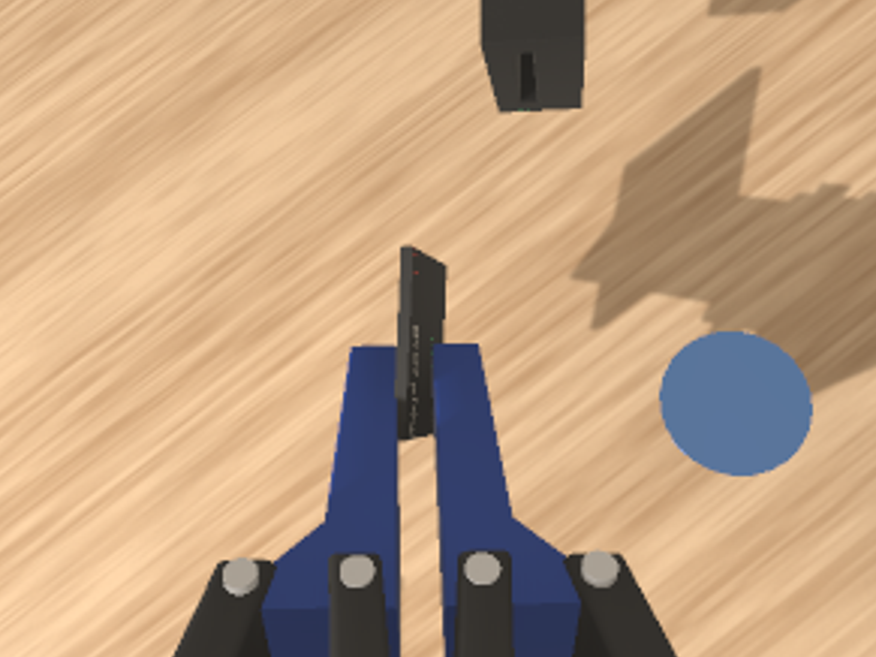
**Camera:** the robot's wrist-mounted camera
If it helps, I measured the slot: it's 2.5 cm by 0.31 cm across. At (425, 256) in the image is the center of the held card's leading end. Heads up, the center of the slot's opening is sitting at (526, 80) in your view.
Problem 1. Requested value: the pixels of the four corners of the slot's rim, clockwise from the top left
(512, 54), (532, 53), (537, 102), (520, 102)
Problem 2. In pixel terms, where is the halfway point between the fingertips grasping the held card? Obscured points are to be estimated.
(415, 374)
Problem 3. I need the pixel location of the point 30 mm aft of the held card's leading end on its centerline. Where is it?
(418, 425)
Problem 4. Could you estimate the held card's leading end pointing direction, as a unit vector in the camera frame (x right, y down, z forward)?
[0.04, -0.99, 0.10]
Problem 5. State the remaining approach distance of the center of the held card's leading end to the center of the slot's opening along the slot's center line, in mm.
29.2 mm
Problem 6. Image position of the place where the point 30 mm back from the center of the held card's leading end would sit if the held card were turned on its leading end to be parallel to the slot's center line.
(425, 425)
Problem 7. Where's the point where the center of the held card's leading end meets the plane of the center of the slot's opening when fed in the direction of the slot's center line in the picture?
(425, 97)
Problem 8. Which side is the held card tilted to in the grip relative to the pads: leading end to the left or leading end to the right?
right
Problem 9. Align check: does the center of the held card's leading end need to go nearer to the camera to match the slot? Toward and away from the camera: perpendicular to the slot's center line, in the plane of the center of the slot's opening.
yes
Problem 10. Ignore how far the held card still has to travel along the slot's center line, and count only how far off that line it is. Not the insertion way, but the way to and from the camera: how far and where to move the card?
7.9 mm closer to the camera
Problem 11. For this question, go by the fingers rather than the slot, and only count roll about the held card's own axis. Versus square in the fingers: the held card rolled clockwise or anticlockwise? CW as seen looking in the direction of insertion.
anticlockwise
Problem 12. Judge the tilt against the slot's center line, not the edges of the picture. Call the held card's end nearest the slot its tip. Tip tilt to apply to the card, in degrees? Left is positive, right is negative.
+2.3°
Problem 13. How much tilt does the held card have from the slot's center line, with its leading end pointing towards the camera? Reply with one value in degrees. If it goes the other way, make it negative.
-0.3
